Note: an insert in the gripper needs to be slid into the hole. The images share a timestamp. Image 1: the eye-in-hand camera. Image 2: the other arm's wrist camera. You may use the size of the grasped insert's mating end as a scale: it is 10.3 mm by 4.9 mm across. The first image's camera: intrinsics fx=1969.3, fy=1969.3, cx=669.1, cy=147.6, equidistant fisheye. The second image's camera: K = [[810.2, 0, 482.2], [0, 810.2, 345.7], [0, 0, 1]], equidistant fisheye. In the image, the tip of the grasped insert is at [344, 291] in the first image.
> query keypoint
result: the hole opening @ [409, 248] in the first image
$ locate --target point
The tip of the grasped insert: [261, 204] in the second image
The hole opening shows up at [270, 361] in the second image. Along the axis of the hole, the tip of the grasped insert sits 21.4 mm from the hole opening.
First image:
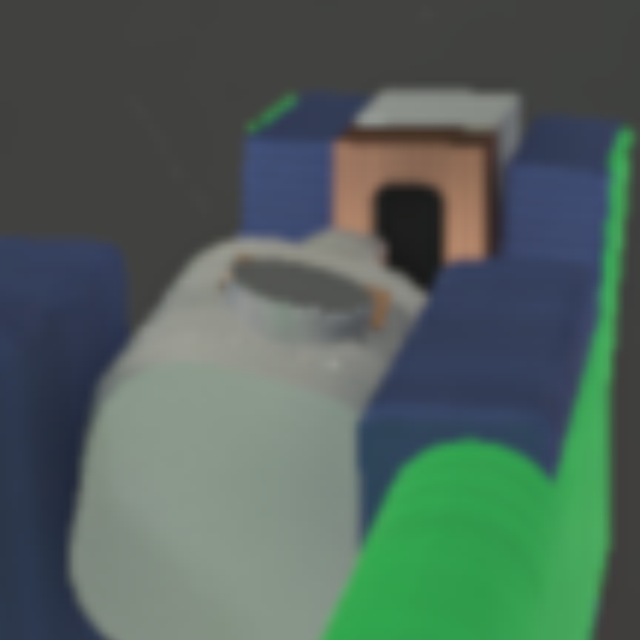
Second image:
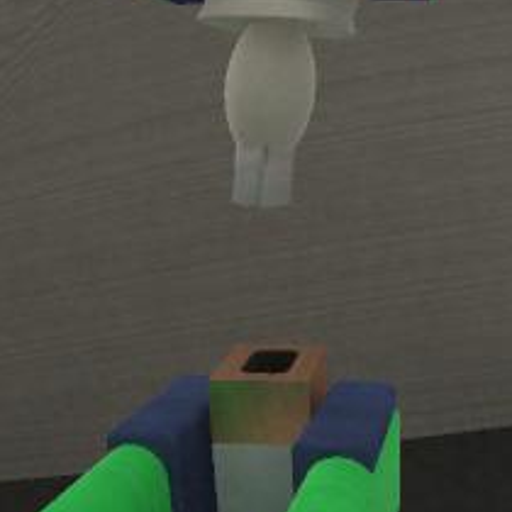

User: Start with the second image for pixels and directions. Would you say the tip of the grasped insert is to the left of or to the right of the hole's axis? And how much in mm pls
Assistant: 0.8 mm left

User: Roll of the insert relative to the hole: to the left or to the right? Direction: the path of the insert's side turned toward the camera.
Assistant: left

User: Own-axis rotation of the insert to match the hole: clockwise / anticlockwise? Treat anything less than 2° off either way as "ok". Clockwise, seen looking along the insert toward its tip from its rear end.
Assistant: anticlockwise

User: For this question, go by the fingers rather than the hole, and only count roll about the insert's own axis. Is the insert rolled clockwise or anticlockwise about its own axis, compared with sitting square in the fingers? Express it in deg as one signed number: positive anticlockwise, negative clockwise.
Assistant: -14

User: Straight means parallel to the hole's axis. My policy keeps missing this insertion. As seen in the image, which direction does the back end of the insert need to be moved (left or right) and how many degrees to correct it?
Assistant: Left, 4 degrees

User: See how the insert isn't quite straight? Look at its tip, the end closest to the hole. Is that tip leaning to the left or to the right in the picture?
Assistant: Left

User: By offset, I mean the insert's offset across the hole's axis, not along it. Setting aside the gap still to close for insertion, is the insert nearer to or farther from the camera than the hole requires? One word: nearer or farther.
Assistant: farther

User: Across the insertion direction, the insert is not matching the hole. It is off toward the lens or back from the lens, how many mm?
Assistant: Back from the lens, 2.7 mm.
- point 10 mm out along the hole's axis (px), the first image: [388, 280]
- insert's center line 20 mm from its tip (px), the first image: [304, 376]
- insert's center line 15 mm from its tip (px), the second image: [270, 95]
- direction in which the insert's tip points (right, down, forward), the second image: [-0.11, 0.96, 0.24]
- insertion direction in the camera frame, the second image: [-0.03, 0.97, 0.25]
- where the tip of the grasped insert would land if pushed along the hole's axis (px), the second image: [264, 356]
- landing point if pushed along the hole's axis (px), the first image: [394, 221]

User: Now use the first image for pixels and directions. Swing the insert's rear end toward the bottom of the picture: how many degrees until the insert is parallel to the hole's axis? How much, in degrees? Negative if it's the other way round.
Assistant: 0

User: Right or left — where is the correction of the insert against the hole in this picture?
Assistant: Right

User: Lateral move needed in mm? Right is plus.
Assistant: 1.3 mm
